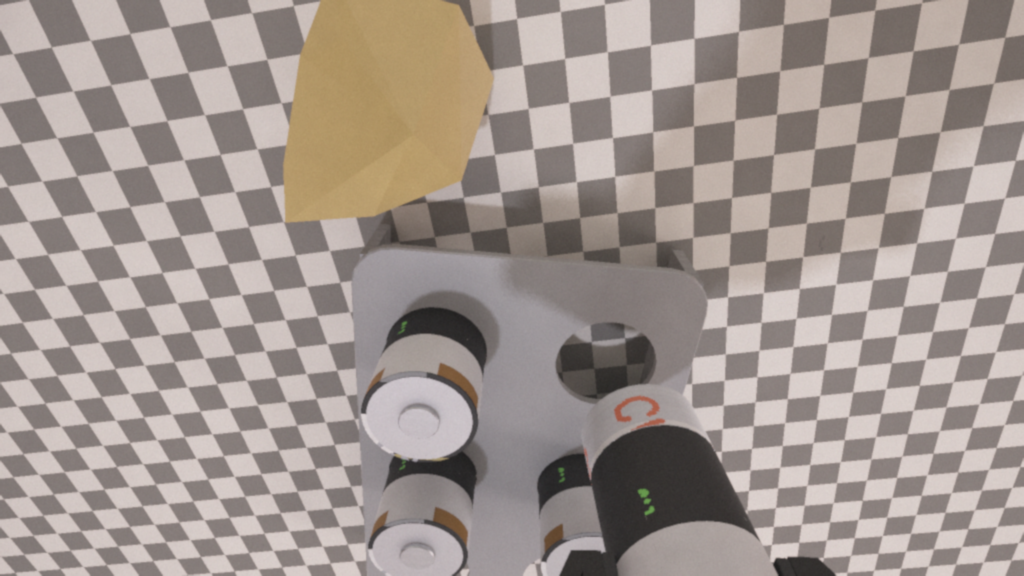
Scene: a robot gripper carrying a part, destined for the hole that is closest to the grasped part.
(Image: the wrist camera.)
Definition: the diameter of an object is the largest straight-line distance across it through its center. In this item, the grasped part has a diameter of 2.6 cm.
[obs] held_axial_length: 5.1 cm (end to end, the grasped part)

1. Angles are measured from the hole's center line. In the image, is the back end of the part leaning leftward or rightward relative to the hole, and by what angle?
Rightward, 3°
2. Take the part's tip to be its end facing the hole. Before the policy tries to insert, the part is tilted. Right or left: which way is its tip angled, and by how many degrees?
Left, 3 degrees
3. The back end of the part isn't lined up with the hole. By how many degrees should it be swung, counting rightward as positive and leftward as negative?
-3°
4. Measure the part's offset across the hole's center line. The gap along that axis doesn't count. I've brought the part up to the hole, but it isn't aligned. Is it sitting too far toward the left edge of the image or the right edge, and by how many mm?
The right edge, 3.9 mm
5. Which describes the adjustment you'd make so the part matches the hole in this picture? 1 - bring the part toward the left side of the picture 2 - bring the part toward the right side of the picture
1
